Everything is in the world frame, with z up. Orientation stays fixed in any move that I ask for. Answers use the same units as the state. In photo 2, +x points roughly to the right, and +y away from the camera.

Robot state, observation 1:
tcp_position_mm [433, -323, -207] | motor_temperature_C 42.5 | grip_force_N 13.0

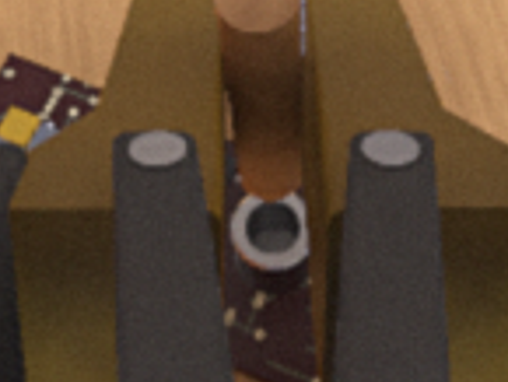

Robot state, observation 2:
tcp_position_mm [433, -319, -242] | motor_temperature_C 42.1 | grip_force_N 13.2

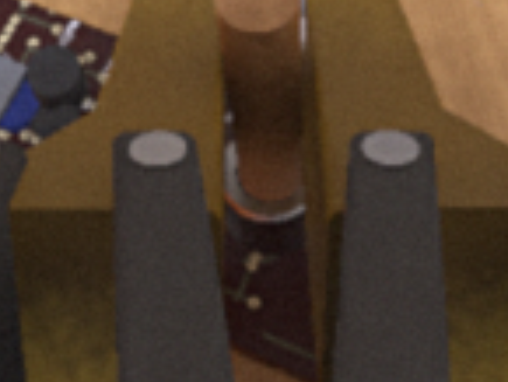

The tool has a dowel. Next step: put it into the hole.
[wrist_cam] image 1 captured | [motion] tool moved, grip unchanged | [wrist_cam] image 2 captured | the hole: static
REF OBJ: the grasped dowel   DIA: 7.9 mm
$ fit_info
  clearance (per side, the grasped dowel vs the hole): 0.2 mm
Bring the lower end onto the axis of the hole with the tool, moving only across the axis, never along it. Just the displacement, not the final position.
[0, 0, 0]
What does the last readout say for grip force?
13.2 N
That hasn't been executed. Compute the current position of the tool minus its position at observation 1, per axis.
[0, 4, -35]
